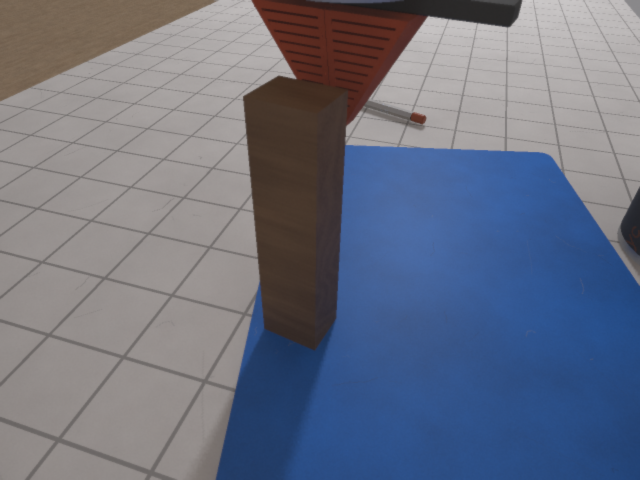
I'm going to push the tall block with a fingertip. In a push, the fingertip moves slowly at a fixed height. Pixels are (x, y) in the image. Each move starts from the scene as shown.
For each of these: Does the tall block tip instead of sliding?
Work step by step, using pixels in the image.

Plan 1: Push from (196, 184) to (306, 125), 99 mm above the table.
Center of mass: (298, 229)
The push is 99 mm up, and the edge of the base is 12 mm past the center of mass.
Tipping takes table friction over about 0.1, and most tables have more.
Answer: Yes.

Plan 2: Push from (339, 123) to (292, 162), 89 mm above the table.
Center of mass: (298, 229)
The push is 89 mm up, and the edge of the base is 11 mm past the center of mass.
Tipping takes table friction over about 0.1, and most tables have more.
Answer: Yes.
